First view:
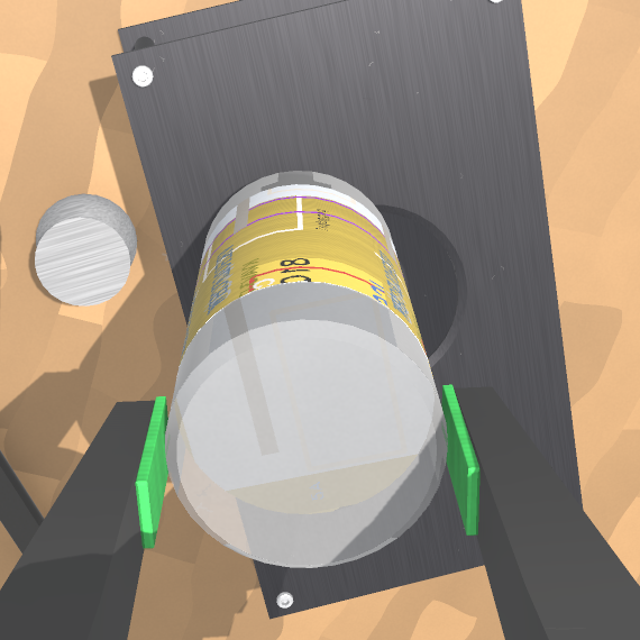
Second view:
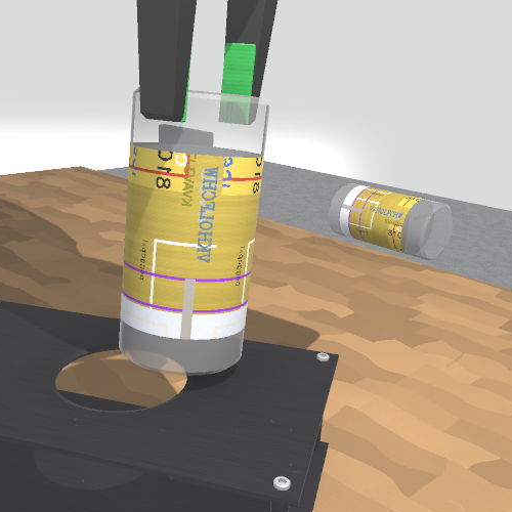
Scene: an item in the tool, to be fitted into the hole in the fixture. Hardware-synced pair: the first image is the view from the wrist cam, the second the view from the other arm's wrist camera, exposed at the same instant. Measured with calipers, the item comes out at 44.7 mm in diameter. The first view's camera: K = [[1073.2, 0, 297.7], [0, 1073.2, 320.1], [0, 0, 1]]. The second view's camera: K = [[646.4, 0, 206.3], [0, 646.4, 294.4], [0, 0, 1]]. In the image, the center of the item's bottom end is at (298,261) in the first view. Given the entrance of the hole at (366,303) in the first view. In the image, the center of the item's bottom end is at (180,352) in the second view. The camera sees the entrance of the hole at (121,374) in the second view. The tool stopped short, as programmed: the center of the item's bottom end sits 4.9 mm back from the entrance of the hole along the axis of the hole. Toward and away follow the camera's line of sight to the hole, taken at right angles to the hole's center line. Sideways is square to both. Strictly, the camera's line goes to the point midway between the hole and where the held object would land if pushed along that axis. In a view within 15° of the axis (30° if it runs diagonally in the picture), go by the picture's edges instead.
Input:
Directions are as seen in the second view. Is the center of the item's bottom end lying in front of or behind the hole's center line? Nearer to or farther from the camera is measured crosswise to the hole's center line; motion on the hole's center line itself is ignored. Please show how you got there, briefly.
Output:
The second view: leading end at (180,352), hole at (121,374)
The first view: leading end at (298,261), hole at (366,303)
Let g be the gap along the axis, d the offset away from the second view's camera, and s the offset to the right in the second view
s ≈ 20.9 mm
In the second view it looks 7.1 mm out along the axis: 0.88 g + 0.48 d - 0.02 s = 7.1
In the first view it looks -10.2 mm across the axis (right is positive): -0.99 d - 0.16 s = -10.2
Solving: g = 4.8 mm, d = 6.9 mm
=> behind
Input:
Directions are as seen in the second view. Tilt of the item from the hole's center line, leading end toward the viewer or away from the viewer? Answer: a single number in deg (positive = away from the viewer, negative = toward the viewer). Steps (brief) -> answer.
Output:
Leading end at (180,352)
50 mm back along its center line: (191,217)
If it were straight, that would be at (182,219)
The difference has a component of 3.2 px away from the viewer
At about 0.77 px/mm, that's 3.2 / 0.77 = 4.2 mm
Its tail end leans asin(4.2 / 50) = 5° that way, so its leading end points toward the viewer
=> -5
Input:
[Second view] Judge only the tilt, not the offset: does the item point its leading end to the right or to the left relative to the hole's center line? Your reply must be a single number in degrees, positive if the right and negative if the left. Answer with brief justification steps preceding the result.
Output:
Leading end at (180,352)
50 mm back along its center line: (191,217)
If it were straight, that would be at (182,219)
The difference has a component of 9.8 px to the right
At about 2.94 px/mm, that's 9.8 / 2.94 = 3.3 mm
Its tail end leans asin(3.3 / 50) = 4° that way, so its leading end points to the left
=> -4
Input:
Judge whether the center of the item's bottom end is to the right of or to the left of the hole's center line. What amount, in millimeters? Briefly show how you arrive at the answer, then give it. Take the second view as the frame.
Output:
Leading end at (180,352), hole at (121,374)
Gap along the axis ≈ 4.9 mm
Pushed straight in, it lands at (179,364)
Its miss has a component of 57.9 px to the right
Scale that way ≈ 2.78 px/mm
Offset = 57.9 / 2.78 = 20.8 mm
=> right, 20.8 mm
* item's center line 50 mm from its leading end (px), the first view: (302,348)
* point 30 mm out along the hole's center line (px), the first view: (391,354)
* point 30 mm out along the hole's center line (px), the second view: (120,295)
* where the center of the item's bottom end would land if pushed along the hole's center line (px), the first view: (296,254)
